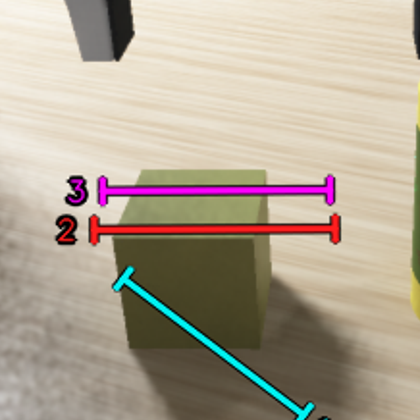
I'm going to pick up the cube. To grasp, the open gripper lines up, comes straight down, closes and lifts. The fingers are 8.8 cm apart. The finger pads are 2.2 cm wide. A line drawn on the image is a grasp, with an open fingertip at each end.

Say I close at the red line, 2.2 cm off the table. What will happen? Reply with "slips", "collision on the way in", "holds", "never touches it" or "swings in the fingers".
holds
